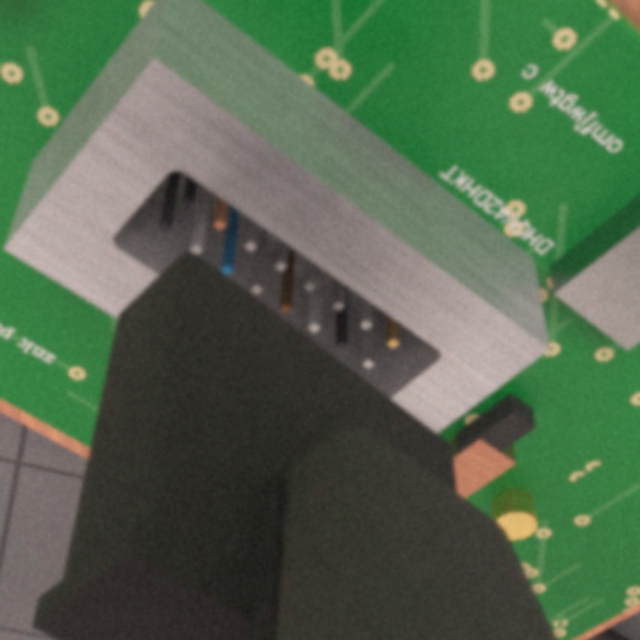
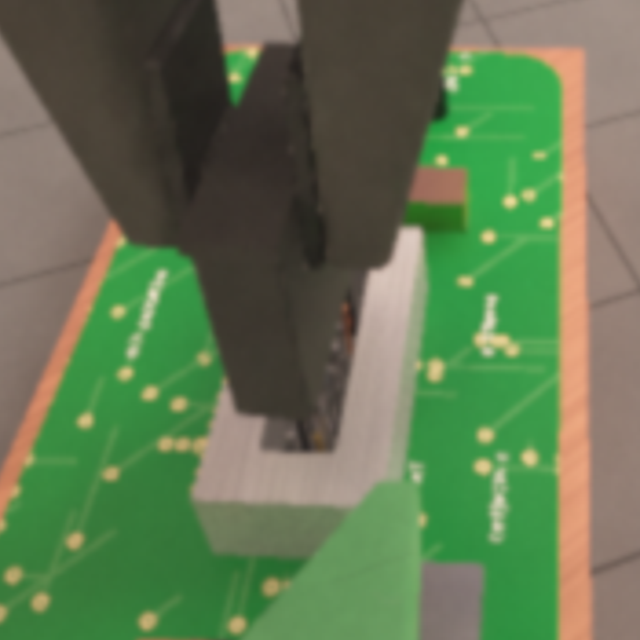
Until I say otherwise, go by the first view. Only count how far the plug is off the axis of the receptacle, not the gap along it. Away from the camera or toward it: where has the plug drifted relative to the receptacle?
Away from it
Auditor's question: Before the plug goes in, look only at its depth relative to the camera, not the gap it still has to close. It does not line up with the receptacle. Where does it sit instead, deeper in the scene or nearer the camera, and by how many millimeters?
Deeper in the scene, 1.0 mm
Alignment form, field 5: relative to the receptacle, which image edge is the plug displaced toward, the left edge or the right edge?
Right edge
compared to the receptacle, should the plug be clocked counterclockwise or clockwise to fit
counterclockwise
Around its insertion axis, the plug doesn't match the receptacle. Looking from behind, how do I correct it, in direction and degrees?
Counter-clockwise by 3°
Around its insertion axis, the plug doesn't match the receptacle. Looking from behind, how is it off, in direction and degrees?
Clockwise by 3°
